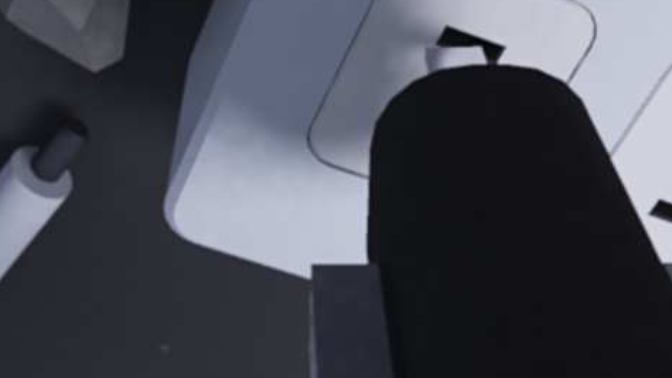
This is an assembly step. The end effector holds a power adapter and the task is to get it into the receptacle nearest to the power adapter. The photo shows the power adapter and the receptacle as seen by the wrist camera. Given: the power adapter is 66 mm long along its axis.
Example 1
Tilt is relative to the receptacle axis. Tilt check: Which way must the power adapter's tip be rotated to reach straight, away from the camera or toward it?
The tip must be rotated 2.4° toward the camera.
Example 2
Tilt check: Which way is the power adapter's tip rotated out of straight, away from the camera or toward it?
The tip is rotated 2.4° away from the camera.
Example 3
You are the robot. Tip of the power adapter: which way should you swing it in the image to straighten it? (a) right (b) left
a
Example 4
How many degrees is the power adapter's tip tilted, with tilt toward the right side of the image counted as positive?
-2.5°
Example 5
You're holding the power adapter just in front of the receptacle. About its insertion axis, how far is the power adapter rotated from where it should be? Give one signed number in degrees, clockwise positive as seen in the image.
-21.4°
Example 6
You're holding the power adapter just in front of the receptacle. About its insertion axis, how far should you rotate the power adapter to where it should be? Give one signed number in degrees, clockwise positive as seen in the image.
+21.4°
